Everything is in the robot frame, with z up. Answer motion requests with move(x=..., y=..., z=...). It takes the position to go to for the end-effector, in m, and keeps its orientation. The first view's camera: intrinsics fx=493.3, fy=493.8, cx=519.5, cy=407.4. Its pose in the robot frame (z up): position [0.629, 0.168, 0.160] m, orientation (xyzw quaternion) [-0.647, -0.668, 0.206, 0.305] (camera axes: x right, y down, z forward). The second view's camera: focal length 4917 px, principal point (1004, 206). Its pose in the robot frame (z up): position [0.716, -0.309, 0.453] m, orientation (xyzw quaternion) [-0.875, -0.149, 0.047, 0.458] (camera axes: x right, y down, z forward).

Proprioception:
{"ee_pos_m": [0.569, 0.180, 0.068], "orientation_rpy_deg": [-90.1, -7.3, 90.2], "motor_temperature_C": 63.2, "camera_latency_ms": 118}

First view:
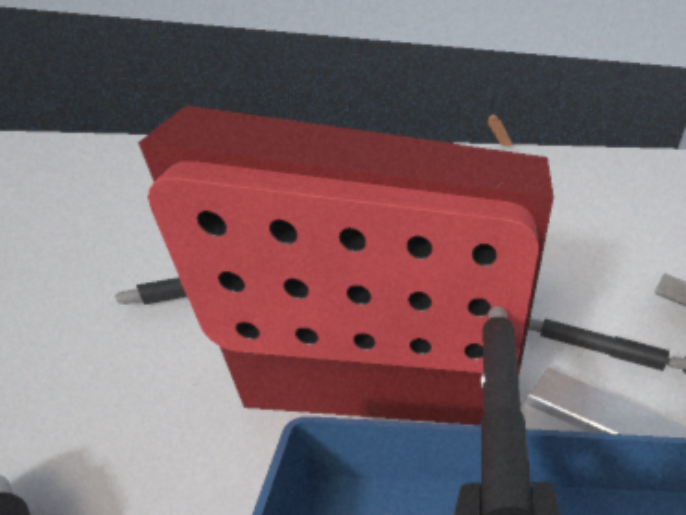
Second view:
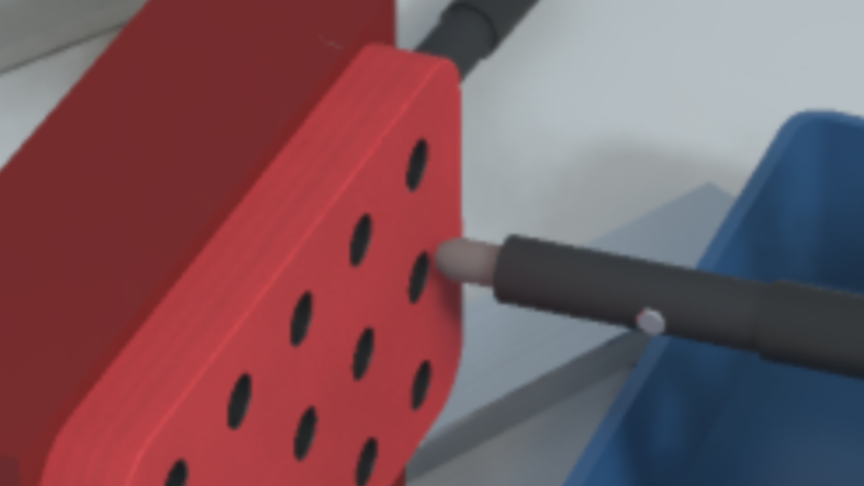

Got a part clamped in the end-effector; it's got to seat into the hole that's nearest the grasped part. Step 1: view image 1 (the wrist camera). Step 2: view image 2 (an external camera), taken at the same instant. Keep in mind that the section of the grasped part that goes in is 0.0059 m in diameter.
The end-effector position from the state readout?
[0.569, 0.180, 0.068]
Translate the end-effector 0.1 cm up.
move(x=0.569, y=0.180, z=0.069)
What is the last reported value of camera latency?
118 ms
